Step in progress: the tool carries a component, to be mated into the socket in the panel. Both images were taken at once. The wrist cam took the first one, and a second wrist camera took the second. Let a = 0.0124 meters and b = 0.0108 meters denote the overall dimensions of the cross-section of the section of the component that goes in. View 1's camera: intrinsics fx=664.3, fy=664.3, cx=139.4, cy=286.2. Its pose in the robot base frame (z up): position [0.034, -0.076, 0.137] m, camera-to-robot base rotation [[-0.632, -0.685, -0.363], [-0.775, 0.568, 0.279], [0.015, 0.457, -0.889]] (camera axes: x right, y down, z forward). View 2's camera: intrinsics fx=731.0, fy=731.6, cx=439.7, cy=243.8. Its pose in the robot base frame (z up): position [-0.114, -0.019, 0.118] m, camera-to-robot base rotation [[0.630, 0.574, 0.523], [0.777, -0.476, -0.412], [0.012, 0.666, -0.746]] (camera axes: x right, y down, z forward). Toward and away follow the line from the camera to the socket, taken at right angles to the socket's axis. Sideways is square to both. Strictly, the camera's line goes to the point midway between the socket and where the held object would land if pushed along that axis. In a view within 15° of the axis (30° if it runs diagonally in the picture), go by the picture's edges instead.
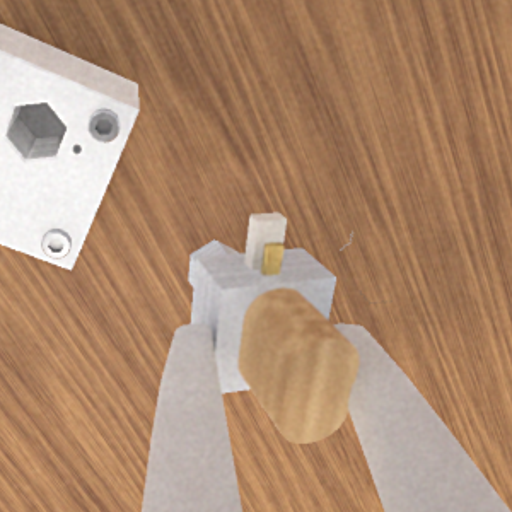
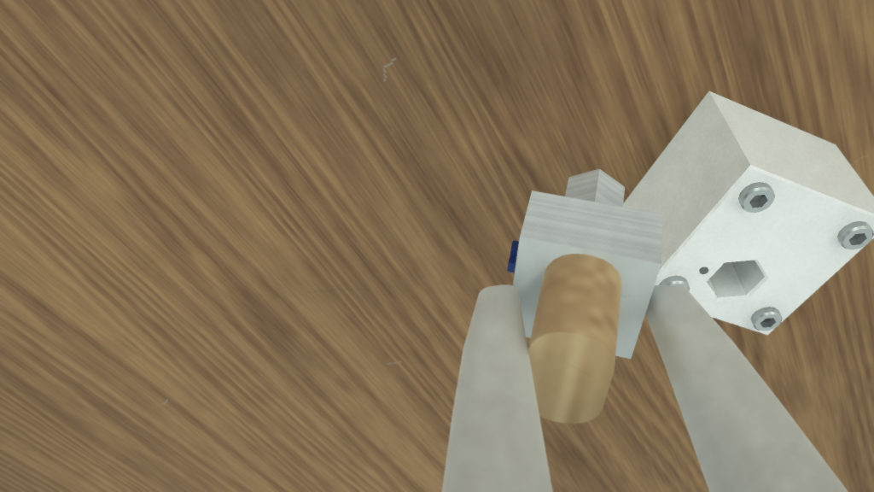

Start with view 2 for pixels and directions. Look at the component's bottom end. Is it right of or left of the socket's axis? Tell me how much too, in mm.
Left, 21 mm
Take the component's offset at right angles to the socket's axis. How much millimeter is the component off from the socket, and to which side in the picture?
21 mm to the left
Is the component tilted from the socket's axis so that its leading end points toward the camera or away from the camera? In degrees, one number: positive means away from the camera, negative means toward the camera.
+8
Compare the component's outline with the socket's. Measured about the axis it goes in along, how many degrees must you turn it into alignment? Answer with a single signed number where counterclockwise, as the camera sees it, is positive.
-21 degrees
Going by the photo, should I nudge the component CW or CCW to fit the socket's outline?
Nudge it 21° CW.
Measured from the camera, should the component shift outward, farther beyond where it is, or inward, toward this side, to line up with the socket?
Outward
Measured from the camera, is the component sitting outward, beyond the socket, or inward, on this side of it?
Inward
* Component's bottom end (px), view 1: [211, 264]
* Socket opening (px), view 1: [35, 132]
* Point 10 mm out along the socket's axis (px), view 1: [29, 145]
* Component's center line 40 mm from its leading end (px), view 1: [296, 366]
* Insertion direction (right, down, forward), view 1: [-0.02, -0.46, 0.89]
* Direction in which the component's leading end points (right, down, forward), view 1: [-0.27, -0.46, 0.85]
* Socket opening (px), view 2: [736, 281]
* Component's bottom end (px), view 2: [594, 193]
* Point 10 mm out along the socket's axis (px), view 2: [750, 313]
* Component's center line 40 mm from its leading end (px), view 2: [571, 341]
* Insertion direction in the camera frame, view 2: [-0.01, -0.67, 0.75]
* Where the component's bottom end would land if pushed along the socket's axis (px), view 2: [590, 181]
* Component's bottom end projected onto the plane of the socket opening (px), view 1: [209, 256]
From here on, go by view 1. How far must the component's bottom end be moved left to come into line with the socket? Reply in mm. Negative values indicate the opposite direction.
+38
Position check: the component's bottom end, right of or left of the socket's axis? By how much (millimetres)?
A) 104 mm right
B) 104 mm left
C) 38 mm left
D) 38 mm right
D
